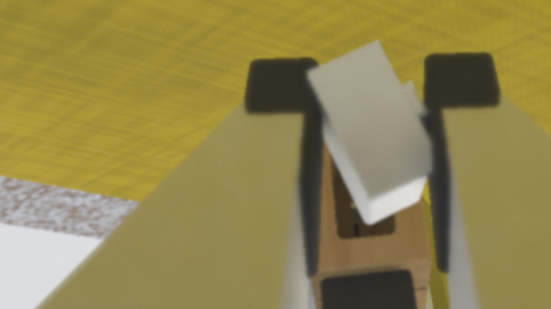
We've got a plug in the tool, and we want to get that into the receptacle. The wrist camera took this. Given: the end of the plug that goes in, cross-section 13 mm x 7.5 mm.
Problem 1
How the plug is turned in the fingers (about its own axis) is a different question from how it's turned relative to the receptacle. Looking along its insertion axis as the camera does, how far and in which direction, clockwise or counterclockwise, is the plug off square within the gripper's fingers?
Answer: It's 24° counterclockwise off square in the fingers.

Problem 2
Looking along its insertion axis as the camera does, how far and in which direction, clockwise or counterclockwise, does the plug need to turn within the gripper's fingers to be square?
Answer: It needs to turn 24° clockwise in the fingers.

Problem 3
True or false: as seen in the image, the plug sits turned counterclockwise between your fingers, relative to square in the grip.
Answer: True

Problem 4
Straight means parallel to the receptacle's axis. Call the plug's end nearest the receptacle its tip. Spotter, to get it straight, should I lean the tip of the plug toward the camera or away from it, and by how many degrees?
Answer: Toward the camera, 15°

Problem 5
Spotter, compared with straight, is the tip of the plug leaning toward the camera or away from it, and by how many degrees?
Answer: Away from the camera, 15°

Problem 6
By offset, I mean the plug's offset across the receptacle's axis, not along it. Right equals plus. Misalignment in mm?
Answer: 1.2 mm

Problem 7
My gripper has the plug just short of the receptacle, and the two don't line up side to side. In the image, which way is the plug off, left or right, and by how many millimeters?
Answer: Right, 1.2 mm

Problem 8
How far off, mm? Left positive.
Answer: -1.2 mm

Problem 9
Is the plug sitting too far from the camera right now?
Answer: No

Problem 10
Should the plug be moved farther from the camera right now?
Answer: Yes

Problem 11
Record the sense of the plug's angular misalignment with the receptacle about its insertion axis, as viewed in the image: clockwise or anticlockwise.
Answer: anticlockwise

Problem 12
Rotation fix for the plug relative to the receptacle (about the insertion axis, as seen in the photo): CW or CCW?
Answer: CW
